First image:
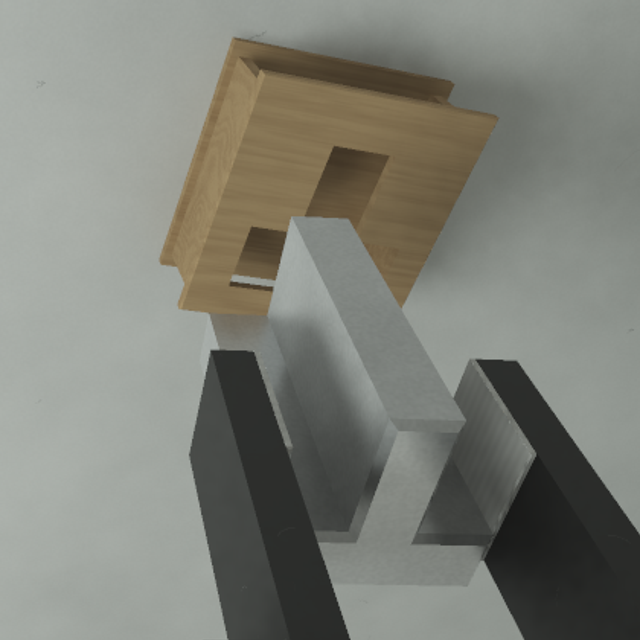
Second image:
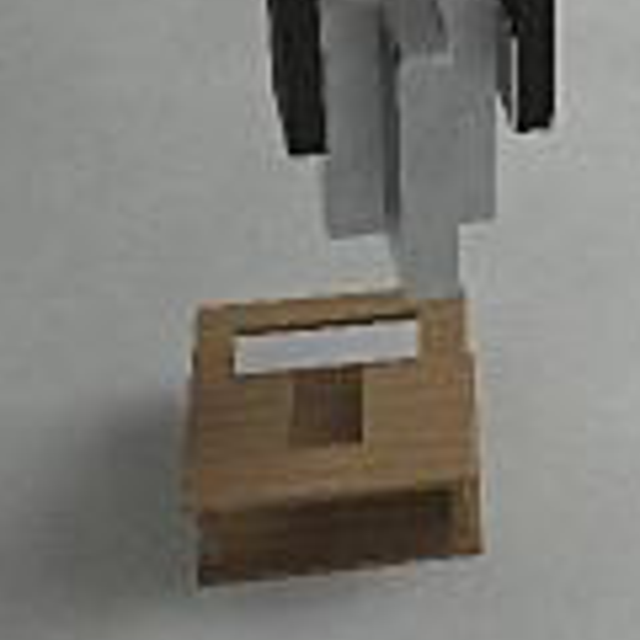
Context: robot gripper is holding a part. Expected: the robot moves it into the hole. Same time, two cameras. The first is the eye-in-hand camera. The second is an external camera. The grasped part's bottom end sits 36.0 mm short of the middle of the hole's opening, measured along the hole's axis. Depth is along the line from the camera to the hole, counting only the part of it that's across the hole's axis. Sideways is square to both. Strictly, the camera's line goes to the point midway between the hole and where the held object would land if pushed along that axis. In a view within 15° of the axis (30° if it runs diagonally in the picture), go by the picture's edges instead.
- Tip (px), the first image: (298, 290)
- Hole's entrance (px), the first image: (331, 226)
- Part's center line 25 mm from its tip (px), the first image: (332, 369)
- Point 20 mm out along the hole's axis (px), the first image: (365, 271)
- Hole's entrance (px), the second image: (326, 381)
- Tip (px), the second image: (417, 250)
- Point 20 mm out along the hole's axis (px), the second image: (313, 312)
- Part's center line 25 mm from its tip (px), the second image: (414, 151)
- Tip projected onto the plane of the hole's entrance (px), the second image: (435, 377)
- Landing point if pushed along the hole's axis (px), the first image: (245, 205)
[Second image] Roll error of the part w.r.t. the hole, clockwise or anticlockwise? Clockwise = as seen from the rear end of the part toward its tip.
Anticlockwise
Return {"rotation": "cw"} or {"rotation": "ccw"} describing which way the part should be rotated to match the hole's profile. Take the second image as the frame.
{"rotation": "cw"}
